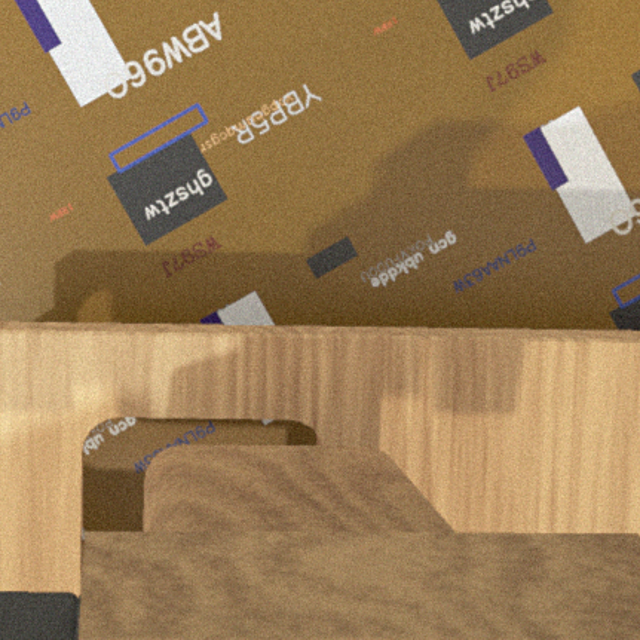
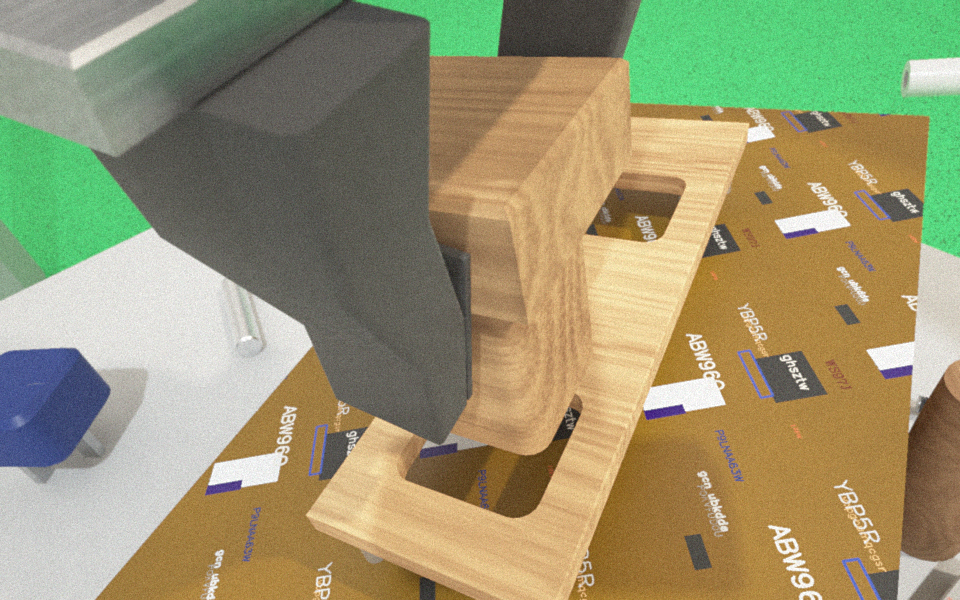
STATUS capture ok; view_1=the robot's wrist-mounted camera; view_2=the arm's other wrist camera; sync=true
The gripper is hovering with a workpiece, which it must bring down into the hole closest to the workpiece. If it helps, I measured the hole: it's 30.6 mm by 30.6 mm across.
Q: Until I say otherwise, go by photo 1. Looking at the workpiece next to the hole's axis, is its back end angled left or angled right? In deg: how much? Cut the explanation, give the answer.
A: 1 degree right
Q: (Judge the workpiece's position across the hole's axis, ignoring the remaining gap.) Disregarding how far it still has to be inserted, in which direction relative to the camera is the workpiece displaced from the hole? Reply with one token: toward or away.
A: away
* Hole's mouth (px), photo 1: x=201, y=537
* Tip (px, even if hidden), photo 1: x=270, y=569
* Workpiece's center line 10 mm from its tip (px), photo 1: x=285, y=610
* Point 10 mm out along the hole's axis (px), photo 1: x=207, y=573
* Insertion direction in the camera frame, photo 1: [-0.01, -0.06, 1.00]
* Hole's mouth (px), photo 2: x=490, y=434
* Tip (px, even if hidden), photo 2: x=501, y=381
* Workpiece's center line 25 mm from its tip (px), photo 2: x=479, y=285
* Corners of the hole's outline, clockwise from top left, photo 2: x=460, y=362, x=589, y=395, x=529, y=525, x=387, y=473
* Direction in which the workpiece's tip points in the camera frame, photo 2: [0.18, 0.75, 0.64]
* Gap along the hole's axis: 7.9 mm
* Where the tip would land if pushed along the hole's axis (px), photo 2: x=508, y=406
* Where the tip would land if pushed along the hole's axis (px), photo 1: x=261, y=541
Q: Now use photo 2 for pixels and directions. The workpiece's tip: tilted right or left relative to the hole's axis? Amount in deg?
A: 1 degree left
